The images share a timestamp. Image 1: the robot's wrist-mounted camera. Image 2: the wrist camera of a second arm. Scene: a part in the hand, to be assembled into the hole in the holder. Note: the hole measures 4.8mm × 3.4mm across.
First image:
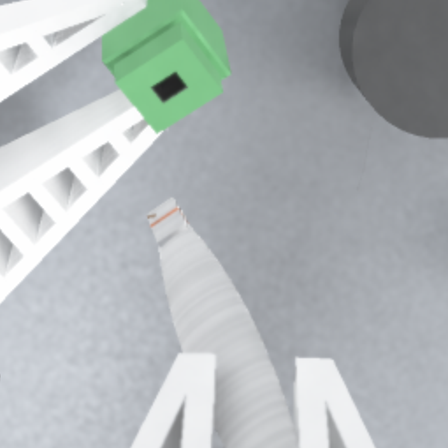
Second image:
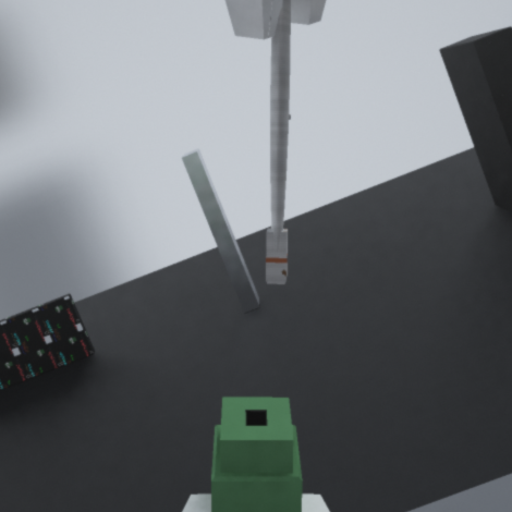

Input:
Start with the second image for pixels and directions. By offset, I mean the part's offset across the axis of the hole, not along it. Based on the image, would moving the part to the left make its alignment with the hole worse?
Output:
No

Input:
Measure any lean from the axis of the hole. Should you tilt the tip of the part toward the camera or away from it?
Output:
away

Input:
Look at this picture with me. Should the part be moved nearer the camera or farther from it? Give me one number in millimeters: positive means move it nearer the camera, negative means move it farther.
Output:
-5 mm

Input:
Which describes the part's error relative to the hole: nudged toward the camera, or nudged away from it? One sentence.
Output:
It's nudged toward the camera.

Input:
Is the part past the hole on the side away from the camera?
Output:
No
